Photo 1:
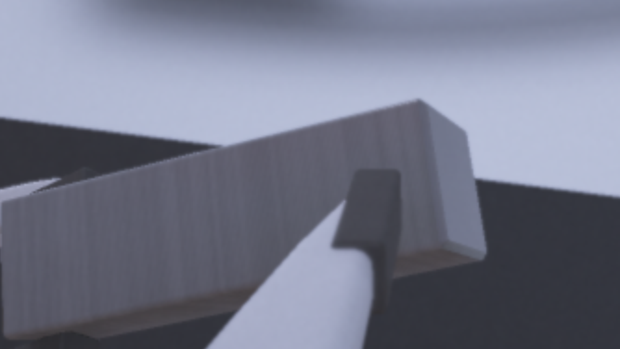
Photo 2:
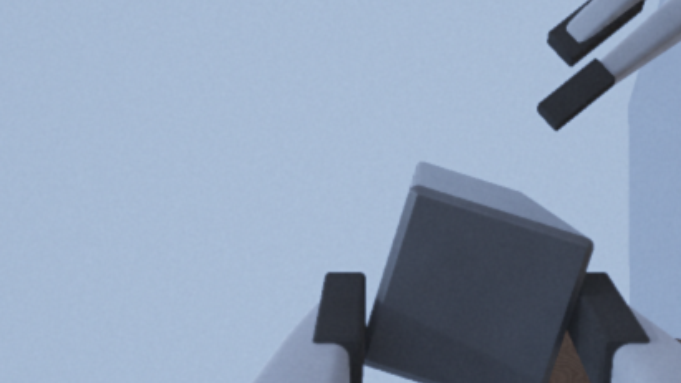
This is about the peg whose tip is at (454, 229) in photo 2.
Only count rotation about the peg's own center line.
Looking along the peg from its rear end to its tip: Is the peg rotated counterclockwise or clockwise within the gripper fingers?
Clockwise
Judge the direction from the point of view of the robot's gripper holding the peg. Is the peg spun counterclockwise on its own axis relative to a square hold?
No
